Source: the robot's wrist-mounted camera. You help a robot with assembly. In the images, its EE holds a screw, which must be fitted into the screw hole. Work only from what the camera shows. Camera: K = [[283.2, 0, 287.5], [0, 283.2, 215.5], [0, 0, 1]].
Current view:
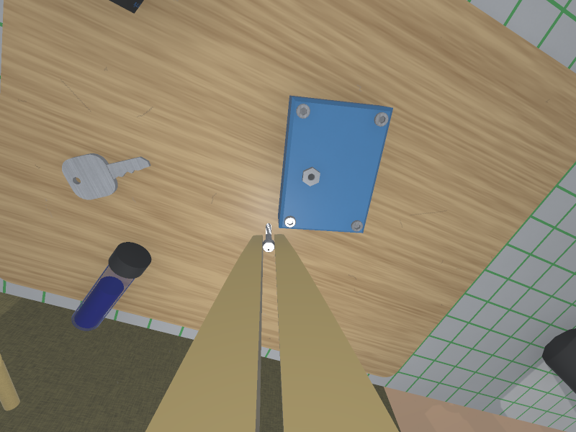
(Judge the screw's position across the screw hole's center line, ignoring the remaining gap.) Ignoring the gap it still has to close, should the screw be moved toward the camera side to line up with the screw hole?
Yes
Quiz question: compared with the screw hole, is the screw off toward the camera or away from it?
Away from it
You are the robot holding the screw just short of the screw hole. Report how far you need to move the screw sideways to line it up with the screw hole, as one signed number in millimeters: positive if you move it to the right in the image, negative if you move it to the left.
+26.3 mm
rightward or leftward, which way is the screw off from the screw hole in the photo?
leftward
